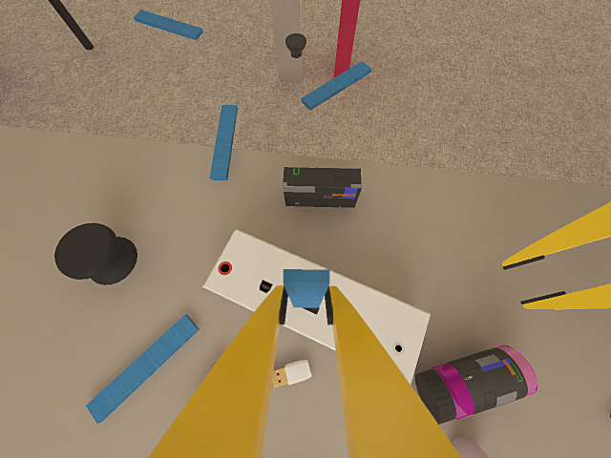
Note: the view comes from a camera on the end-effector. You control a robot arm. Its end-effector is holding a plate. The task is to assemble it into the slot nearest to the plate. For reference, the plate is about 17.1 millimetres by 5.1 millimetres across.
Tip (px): (306,304)
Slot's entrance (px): (307,306)
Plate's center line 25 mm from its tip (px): (306,299)
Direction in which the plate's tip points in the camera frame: [0.00, 0.35, 0.94]
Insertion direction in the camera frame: [0.00, 0.35, 0.94]
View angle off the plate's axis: 6°
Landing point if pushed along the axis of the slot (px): (306,306)
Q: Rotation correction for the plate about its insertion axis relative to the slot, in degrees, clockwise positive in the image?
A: +24
